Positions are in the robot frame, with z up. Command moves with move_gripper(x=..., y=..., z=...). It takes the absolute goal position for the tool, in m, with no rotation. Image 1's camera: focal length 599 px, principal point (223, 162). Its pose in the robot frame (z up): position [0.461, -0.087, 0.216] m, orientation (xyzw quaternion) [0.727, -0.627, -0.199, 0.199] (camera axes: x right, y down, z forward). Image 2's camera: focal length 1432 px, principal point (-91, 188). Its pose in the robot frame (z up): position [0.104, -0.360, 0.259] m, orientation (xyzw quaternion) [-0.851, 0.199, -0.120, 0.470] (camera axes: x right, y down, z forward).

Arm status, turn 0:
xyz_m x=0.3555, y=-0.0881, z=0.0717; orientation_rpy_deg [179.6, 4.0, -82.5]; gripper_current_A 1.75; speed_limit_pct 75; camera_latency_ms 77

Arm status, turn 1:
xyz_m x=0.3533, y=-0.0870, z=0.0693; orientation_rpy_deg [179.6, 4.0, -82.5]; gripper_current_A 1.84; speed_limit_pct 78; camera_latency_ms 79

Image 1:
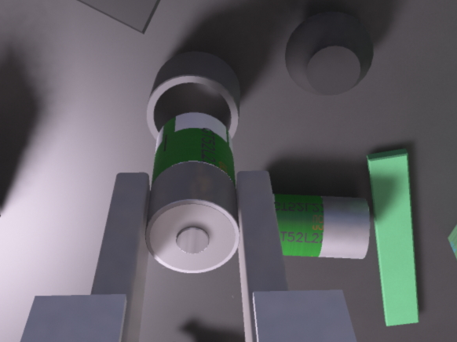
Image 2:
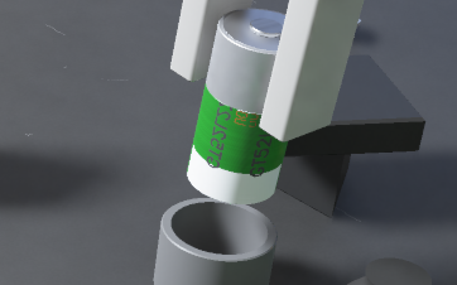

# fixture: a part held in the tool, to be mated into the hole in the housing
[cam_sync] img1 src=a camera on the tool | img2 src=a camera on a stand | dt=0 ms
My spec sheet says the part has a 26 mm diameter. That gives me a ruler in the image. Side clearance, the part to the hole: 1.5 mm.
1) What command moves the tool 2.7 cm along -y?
move_gripper(x=0.3533, y=-0.1140, z=0.0693)
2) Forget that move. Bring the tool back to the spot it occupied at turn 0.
move_gripper(x=0.3555, y=-0.0881, z=0.0717)
